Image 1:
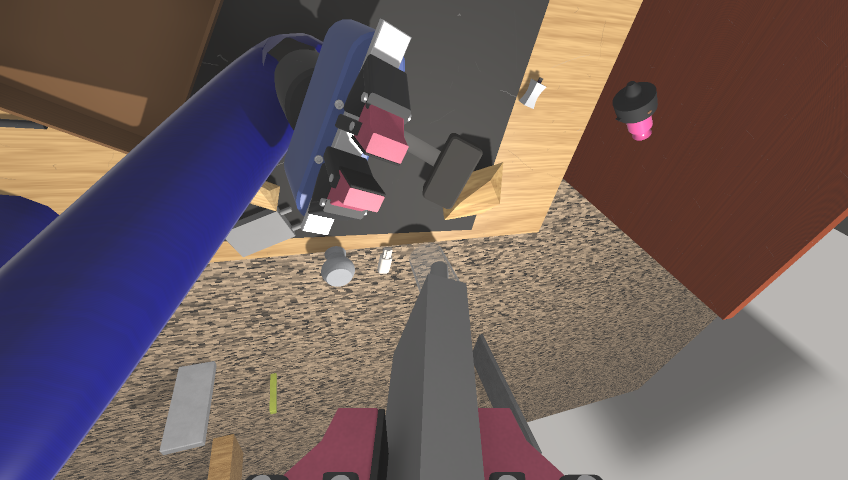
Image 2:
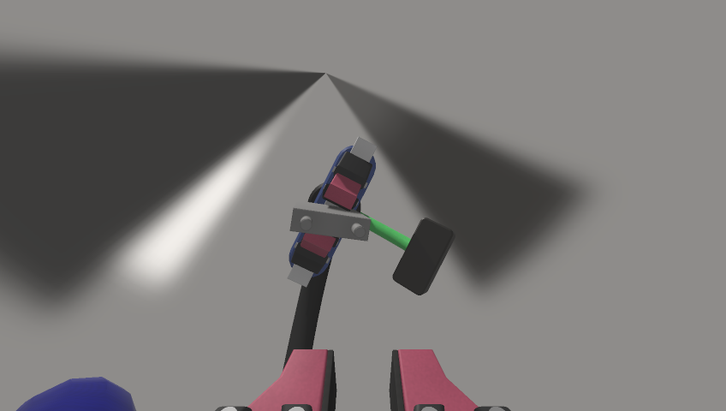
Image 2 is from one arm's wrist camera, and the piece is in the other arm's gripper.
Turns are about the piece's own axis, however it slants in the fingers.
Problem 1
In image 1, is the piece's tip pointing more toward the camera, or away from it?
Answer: away
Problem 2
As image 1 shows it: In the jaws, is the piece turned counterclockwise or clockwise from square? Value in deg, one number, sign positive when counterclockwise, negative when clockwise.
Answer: -17.4
